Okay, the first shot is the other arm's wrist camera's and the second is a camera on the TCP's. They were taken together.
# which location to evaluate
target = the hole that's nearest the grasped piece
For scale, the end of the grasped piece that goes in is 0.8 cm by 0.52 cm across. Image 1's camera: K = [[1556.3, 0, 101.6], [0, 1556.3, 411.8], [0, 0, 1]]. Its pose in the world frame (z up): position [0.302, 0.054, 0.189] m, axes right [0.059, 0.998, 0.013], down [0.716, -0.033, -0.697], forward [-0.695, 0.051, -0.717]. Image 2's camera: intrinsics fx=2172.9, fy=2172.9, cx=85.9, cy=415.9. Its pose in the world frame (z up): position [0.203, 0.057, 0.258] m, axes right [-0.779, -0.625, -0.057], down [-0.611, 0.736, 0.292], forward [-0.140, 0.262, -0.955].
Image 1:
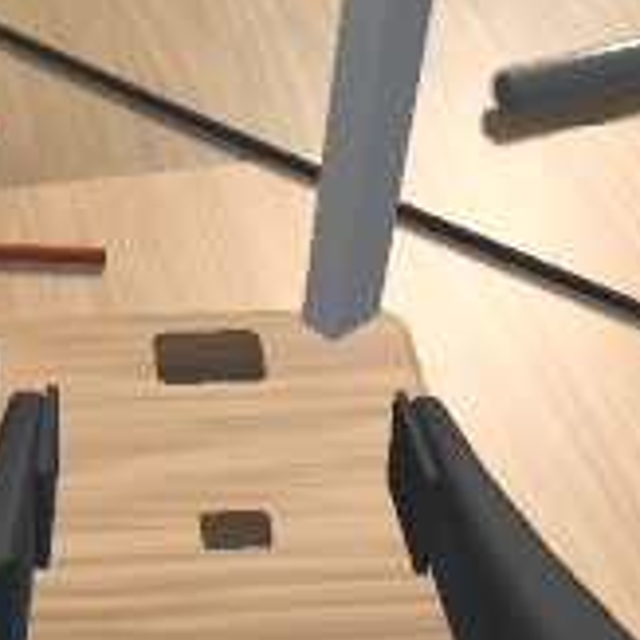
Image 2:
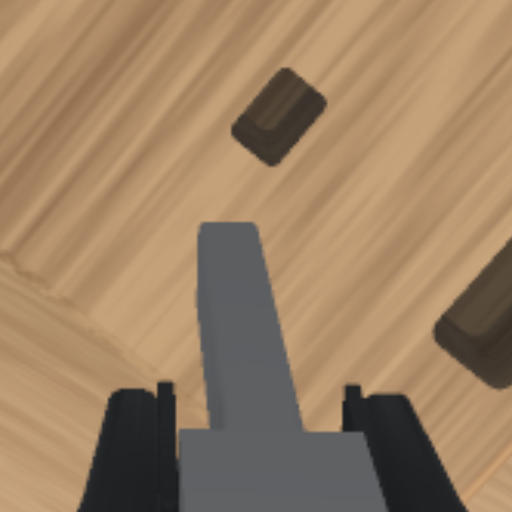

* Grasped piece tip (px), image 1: (340, 317)
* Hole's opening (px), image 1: (236, 529)
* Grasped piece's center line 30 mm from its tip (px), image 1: (375, 83)
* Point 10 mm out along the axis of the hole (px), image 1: (242, 477)
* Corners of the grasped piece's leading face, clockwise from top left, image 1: (298, 321), (346, 292), (381, 314), (333, 344)
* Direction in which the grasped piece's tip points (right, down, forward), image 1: [-0.01, 0.73, 0.68]
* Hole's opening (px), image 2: (278, 117)
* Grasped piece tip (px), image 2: (226, 266)
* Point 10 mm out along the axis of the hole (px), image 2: (281, 133)
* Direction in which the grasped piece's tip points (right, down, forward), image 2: [0.02, -0.32, 0.95]
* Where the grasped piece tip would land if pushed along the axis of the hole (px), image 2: (225, 188)
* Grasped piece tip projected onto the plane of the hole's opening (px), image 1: (305, 524)
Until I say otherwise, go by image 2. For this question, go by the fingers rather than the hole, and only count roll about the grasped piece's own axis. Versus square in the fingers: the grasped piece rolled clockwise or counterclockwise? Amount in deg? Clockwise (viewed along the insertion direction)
0.0°
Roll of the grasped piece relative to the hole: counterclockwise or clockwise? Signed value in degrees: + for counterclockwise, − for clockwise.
+38.1
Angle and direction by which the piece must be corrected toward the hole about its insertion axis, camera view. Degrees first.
38.1° clockwise
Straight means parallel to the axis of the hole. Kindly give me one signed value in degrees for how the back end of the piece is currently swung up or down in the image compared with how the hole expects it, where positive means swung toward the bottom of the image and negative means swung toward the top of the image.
+1.9°
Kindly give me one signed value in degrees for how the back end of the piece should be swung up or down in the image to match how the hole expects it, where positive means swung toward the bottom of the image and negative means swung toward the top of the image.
-1.9°
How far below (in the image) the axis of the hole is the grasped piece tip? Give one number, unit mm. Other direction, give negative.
+7.4
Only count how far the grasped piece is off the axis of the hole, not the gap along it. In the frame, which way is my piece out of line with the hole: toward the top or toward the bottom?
bottom
